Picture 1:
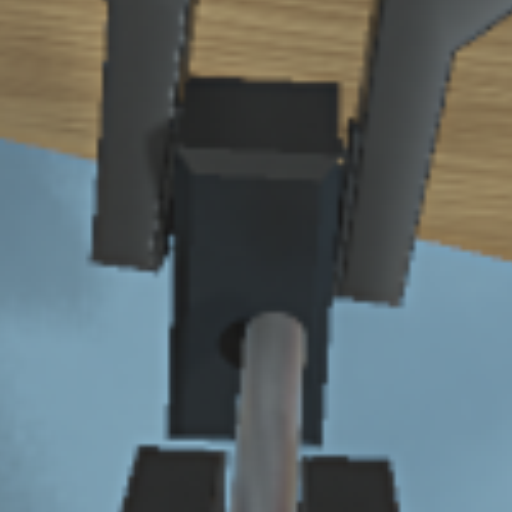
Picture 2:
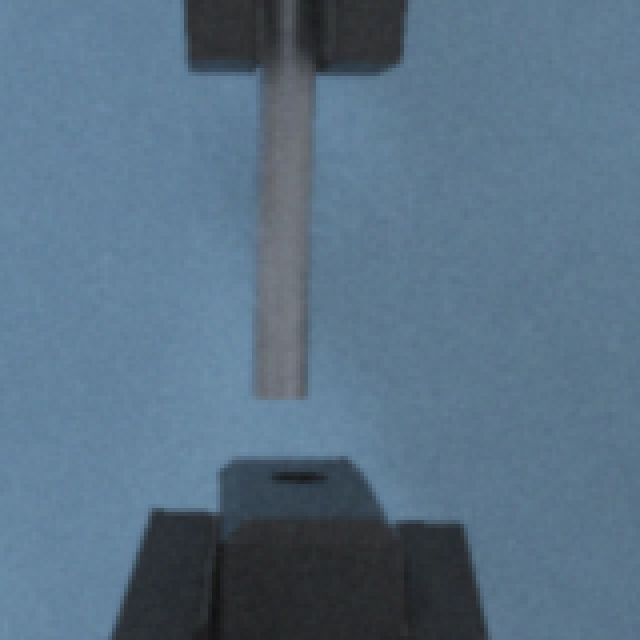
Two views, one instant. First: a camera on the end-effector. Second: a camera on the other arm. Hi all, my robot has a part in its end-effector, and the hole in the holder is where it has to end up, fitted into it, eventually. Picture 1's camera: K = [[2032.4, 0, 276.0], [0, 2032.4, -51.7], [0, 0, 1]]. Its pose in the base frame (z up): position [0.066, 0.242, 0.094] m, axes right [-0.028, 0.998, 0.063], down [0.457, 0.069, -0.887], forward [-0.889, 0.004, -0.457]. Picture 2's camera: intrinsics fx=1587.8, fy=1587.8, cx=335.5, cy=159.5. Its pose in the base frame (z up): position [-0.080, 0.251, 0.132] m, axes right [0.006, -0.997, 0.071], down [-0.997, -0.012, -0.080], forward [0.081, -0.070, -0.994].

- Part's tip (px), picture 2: [279, 396]
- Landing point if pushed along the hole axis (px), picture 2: [277, 492]
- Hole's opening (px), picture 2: [299, 477]
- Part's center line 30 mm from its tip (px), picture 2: [287, 96]
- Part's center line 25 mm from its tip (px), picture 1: [263, 502]
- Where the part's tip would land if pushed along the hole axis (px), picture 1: [277, 284]
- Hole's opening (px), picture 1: [248, 344]
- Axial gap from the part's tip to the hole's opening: 10 mm
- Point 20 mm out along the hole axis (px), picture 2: [301, 286]
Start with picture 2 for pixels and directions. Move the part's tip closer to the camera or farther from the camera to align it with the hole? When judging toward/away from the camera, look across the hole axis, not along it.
Farther
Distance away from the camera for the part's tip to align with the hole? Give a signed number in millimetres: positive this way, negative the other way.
8
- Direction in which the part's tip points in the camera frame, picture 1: [0.04, -0.38, 0.92]
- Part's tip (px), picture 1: [274, 337]
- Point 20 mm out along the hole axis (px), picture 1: [240, 467]
